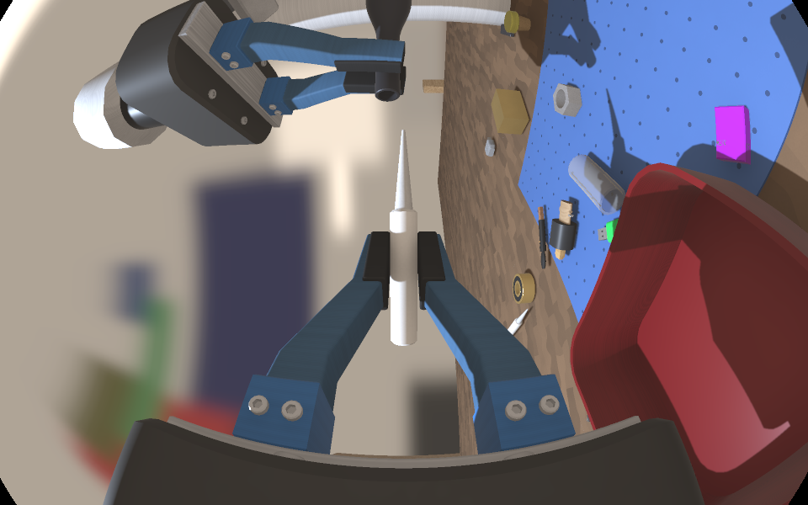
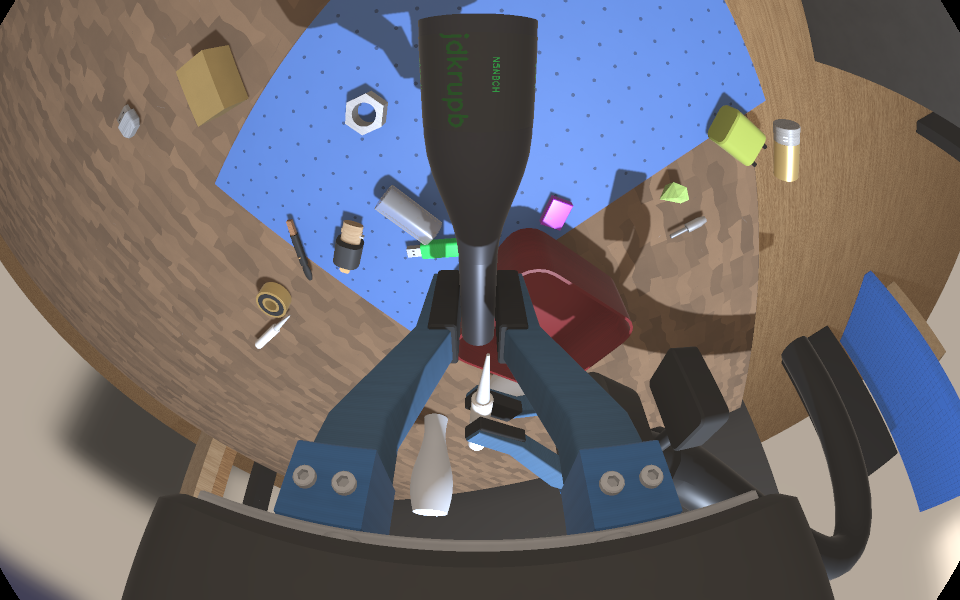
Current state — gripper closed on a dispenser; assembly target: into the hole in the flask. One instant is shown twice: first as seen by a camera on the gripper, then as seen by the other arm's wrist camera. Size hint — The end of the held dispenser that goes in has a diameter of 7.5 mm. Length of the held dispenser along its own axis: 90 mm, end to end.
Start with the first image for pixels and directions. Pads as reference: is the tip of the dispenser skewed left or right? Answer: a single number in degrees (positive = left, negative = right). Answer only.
0.0

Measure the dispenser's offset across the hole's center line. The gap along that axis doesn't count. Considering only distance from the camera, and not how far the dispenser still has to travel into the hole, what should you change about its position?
Move it farther from the camera

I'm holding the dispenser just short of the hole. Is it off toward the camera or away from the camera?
It's off toward the camera.

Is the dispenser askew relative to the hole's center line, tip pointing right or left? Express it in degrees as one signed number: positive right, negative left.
0.6

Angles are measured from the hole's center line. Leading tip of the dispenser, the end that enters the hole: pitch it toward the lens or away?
Away

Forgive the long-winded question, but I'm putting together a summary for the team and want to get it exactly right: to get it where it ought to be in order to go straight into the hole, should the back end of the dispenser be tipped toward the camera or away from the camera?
Toward
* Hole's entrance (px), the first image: [387, 95]
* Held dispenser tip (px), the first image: [403, 130]
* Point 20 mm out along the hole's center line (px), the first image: [387, 132]
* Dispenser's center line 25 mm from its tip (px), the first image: [403, 186]
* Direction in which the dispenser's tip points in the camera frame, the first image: [0.00, -1.00, -0.03]
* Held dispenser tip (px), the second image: [488, 354]
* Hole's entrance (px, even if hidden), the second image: [478, 334]
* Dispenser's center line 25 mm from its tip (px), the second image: [484, 387]
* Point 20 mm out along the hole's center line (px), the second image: [478, 366]
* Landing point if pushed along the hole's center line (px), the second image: [489, 320]
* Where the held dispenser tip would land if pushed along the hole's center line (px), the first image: [402, 90]

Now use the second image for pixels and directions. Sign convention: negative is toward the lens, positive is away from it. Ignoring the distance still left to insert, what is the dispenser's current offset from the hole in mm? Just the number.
7.4

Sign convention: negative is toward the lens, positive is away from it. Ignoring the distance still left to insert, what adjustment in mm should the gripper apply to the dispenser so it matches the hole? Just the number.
-7.4
